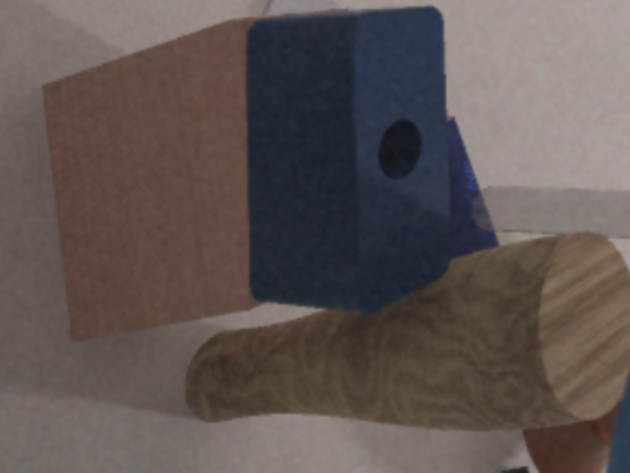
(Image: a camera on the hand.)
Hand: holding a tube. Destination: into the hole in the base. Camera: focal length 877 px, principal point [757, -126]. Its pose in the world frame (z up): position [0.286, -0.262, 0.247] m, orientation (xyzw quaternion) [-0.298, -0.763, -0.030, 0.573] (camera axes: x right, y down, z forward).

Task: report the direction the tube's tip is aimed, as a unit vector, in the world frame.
[-0.07, -0.21, -0.97]

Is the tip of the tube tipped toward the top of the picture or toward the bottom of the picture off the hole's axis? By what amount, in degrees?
0°

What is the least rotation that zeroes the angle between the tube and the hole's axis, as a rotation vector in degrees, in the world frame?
[2, 2, -1]

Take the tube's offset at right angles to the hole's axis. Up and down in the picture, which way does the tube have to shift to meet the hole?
Up

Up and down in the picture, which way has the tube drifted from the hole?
Down

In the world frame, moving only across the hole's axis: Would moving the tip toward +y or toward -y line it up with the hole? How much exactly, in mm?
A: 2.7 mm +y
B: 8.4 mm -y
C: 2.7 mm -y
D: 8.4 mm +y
B

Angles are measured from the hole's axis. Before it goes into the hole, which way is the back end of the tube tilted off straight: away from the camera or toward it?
The back end is tilted 3° away from the camera.

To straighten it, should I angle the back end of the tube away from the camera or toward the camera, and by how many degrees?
Toward the camera, 3 degrees

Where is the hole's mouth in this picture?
[400, 149]

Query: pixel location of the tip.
[476, 206]

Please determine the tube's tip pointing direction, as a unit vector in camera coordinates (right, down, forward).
[-0.95, 0.08, 0.32]

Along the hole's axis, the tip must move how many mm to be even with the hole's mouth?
20.5 mm

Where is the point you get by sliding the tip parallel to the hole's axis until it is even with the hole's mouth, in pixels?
[398, 202]
